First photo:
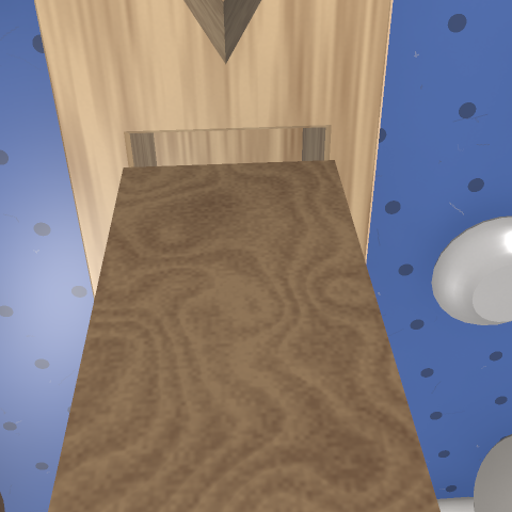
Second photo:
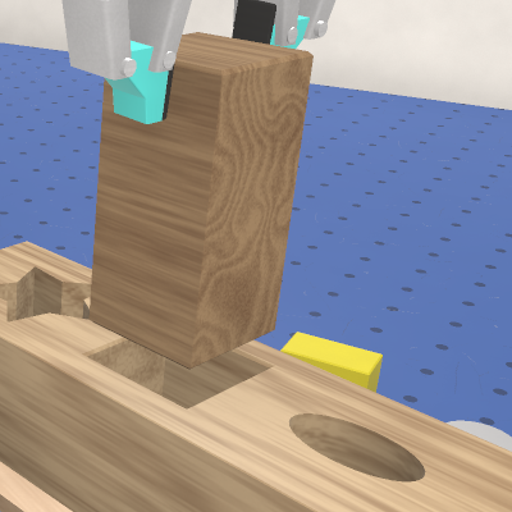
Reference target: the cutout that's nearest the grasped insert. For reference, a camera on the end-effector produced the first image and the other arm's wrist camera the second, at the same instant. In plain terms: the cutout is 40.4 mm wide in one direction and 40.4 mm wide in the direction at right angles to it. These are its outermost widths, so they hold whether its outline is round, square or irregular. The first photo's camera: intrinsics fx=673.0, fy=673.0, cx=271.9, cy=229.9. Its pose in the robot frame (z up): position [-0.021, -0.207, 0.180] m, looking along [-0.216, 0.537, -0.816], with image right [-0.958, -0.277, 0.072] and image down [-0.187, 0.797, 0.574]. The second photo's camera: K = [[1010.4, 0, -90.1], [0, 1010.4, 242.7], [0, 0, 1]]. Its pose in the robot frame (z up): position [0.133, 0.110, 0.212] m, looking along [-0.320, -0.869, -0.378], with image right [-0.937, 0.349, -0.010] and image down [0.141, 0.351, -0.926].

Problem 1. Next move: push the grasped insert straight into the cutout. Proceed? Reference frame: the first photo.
Yes. It's lined up and straight, so slide it straight in.

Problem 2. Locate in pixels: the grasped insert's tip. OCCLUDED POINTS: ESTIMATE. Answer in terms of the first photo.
(233, 245)

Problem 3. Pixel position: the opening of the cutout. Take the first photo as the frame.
(232, 214)

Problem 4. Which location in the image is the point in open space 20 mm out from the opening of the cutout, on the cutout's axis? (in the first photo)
(234, 270)

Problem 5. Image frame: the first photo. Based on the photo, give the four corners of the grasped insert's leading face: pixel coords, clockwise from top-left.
(131, 169), (327, 162), (319, 308), (151, 316)

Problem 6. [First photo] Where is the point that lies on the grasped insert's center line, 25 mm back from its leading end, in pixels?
(236, 327)

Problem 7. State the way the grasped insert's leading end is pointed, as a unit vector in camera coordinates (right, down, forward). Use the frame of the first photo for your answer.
[-0.07, -0.57, 0.82]

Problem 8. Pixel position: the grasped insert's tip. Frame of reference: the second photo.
(180, 327)

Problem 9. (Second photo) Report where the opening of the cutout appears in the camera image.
(177, 359)

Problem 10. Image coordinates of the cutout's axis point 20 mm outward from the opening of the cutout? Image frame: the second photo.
(182, 303)

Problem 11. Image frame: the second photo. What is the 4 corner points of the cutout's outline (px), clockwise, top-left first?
(86, 354), (169, 319), (270, 365), (186, 406)

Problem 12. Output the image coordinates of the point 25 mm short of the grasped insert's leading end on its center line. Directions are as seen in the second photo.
(187, 254)

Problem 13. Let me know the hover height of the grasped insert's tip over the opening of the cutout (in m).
0.0114 m

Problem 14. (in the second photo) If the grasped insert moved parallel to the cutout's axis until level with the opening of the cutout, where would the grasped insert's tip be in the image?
(177, 359)

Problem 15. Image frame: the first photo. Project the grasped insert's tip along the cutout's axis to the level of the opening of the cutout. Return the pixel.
(232, 214)
